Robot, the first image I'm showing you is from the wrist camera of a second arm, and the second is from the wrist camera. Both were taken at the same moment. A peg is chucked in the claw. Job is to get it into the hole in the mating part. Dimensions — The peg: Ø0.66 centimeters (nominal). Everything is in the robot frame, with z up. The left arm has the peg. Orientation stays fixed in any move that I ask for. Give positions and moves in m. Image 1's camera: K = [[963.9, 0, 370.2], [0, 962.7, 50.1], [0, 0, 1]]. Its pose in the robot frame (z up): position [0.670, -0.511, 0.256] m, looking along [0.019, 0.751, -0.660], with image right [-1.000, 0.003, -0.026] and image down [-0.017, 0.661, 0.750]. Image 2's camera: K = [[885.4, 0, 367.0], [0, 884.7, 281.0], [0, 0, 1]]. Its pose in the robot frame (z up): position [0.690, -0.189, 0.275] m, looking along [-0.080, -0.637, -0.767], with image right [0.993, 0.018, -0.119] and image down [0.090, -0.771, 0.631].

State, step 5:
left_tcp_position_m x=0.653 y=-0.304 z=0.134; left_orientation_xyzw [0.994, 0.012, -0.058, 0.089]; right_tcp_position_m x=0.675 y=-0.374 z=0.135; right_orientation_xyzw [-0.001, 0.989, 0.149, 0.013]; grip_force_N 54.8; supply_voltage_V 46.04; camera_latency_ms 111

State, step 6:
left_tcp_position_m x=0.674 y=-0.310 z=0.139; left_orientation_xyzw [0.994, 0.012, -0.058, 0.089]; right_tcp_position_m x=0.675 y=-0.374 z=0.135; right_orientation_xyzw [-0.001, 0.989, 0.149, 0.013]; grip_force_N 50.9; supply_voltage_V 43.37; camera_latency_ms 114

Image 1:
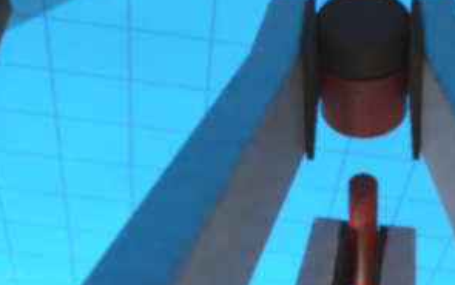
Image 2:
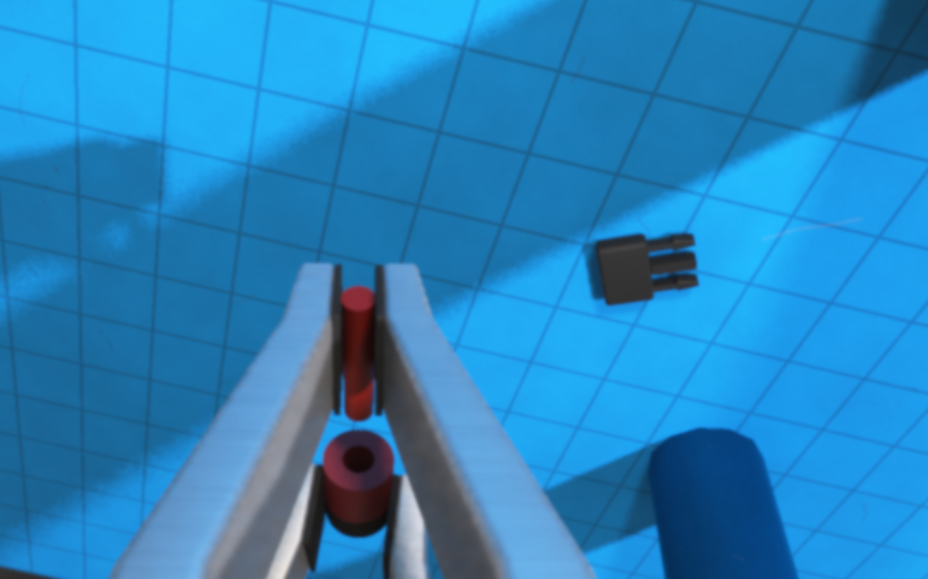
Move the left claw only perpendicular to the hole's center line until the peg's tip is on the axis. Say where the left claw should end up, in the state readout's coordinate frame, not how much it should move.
x=0.674 y=-0.310 z=0.138

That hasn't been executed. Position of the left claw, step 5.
x=0.653 y=-0.304 z=0.134

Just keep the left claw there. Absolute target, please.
x=0.674 y=-0.310 z=0.139

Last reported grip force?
50.9 N
